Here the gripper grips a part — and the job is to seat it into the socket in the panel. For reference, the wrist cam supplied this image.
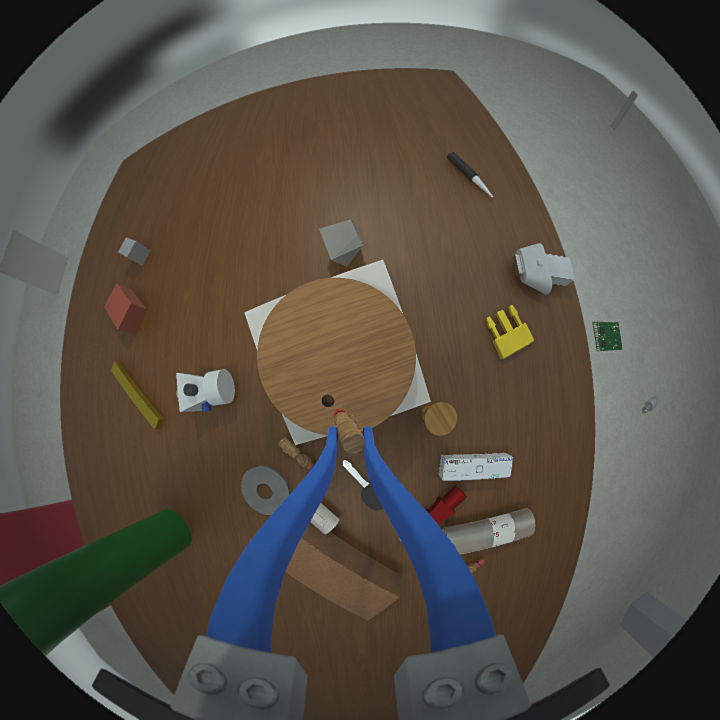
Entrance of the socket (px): [327, 400]
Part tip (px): [339, 414]
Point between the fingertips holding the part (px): [350, 433]
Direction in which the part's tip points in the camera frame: [-0.18, -0.08, 0.98]
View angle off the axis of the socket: 18 degrees
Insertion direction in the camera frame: [0.04, -0.10, 0.99]
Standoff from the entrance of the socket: 11.9 mm
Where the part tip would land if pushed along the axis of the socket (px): [341, 407]
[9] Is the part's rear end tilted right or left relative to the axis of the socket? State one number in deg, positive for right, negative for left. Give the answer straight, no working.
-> 11
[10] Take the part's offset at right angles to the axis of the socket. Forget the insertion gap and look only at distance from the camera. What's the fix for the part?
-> Move it toward the camera.
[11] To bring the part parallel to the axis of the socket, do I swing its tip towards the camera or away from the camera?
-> Towards
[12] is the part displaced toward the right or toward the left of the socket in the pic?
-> toward the right
